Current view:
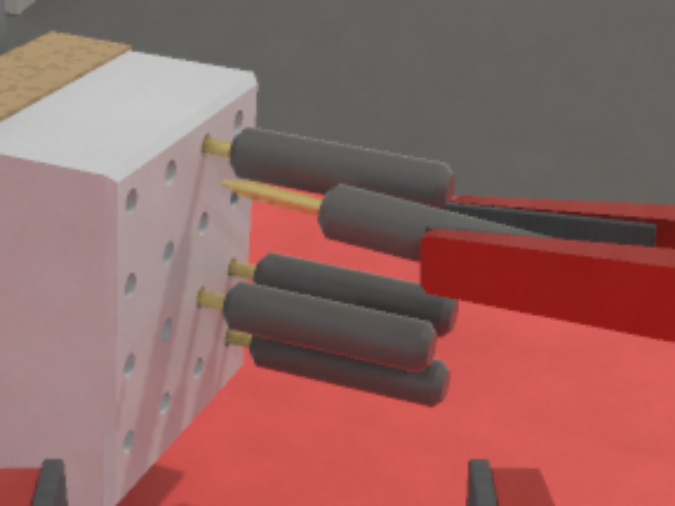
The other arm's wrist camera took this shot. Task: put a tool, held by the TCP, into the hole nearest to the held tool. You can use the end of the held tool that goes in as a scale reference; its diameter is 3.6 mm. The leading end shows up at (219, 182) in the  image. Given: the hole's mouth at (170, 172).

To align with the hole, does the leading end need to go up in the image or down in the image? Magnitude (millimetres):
up, 0.1 mm

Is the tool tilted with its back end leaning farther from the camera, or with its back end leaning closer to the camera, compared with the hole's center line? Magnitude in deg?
farther, 1.5°

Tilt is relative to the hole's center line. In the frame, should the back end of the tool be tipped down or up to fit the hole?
up

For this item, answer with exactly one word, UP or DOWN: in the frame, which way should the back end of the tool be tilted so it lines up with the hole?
UP
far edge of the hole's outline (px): (175, 173)
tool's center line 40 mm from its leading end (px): (405, 229)
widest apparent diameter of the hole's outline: 26 px
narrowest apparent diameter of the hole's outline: 10 px
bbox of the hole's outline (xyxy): [165, 159, 176, 184]
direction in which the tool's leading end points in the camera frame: [-0.93, -0.26, 0.25]

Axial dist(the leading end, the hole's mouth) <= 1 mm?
no
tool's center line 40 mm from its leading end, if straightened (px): (407, 219)
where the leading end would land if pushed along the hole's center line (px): (170, 172)
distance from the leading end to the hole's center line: 0.2 mm
